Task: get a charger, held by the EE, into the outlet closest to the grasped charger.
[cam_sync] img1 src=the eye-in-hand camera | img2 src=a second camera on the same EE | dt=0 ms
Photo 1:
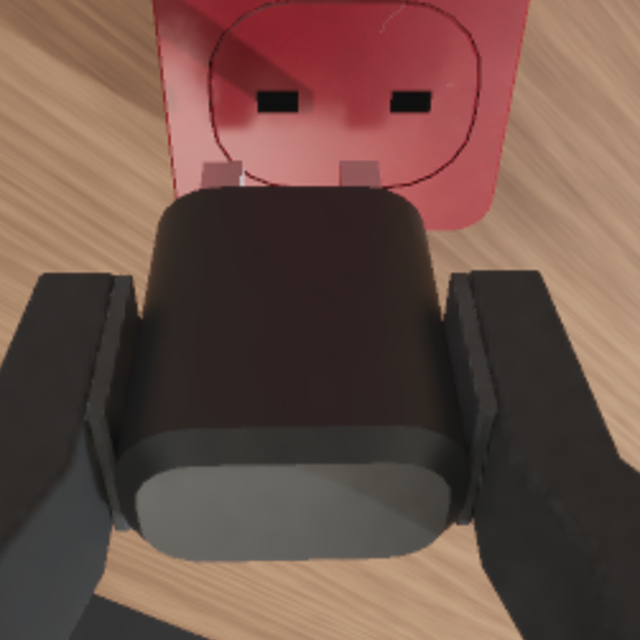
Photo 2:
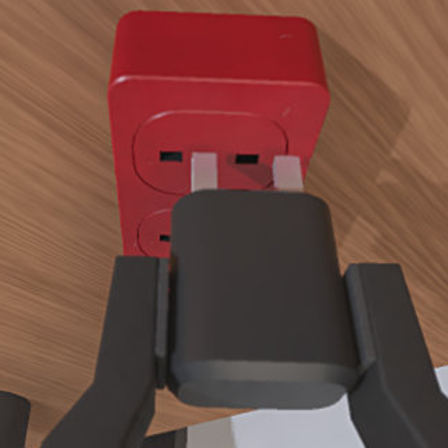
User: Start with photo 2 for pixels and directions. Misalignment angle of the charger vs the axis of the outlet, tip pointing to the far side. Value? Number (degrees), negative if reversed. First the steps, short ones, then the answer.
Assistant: Tip at [244, 158]
50 mm back along its center line: [255, 330]
If it were straight, that would be at [255, 330]
The difference has a component of 0.0 px to the far side
At about 1.91 px/mm, that's 0.0 / 1.91 = 0.0 mm
Its rear end leans asin(0.0 / 50) = 0° that way
Answer: 0
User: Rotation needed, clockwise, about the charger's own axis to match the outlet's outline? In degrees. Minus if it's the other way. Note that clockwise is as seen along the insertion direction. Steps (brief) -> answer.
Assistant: Across its tip, its midline runs from [192, 156] to [296, 160]
Matched to the outlet, that would run from [192, 156] to [296, 160]
So it's rolled about 0°
Answer: 0
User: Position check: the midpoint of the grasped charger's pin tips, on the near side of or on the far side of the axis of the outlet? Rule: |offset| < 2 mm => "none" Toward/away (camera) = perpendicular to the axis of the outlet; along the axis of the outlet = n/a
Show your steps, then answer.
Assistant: Photo 2: tip at [244, 158], outlet at [209, 157]
Photo 1: tip at [291, 169], outlet at [344, 102]
Let g be the gap along the axis, d the offset away from photo 2's camera, and s the offset to the right in photo 2
s ≈ 9.9 mm
In photo 2 it looks 0.4 mm out along the axis: 0.74 g + 0.68 d - 0.03 s = 0.4
In photo 1 it looks 9.9 mm out along the axis: 0.51 g - 0.86 d + 0.01 s = 9.9
Solving: g = 7.4 mm, d = -7.0 mm
Answer: Near side
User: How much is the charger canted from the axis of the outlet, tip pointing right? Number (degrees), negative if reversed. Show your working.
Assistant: Tip at [244, 158]
50 mm back along its center line: [255, 330]
If it were straight, that would be at [255, 330]
The difference has a component of 0.0 px left
At about 4.63 px/mm, that's 0.0 / 4.63 = 0.0 mm
Its rear end leans asin(0.0 / 50) = 0° that way
Answer: 0
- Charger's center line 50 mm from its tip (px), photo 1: [293, 409]
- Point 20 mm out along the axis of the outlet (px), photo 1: [351, 172]
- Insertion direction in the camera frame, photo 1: [-0.03, -0.66, 0.75]
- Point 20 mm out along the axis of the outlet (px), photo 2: [209, 213]
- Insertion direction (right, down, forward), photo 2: [0.02, -0.84, 0.55]
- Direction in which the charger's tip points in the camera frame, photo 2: [0.02, -0.84, 0.55]
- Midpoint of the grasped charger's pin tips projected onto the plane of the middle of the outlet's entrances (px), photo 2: [243, 138]
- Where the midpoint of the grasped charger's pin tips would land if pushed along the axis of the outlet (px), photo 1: [290, 144]
